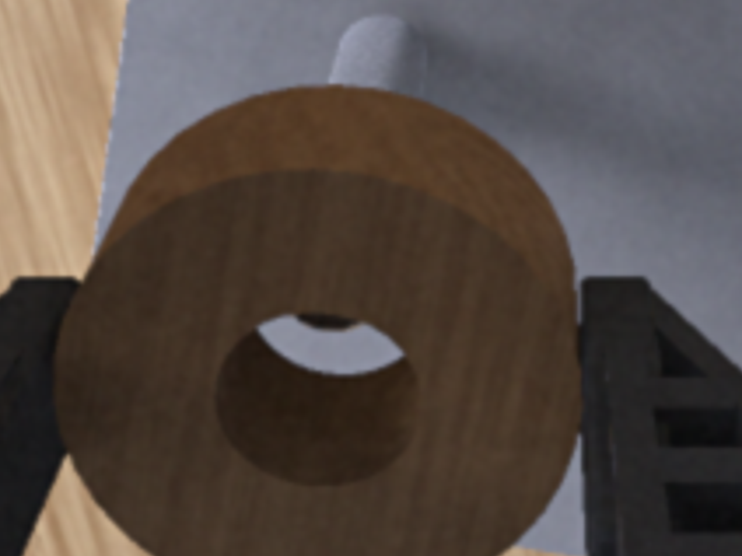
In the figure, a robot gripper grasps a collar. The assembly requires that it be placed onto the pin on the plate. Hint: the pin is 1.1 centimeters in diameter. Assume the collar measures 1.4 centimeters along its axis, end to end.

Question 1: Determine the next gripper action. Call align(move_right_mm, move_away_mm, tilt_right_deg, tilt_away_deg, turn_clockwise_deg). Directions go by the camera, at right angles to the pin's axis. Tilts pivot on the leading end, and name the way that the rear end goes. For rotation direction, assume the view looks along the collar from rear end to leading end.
align(-1.0, -0.4, 0, 0, 0)
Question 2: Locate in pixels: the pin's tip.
(330, 288)
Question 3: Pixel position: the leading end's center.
(340, 295)
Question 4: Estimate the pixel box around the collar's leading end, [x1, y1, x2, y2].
[103, 83, 576, 488]
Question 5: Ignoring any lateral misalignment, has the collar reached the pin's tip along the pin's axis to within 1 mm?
Yes
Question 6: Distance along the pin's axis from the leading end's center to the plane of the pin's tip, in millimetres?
0.2 mm
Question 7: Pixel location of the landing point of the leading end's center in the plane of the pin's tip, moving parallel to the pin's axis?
(340, 293)
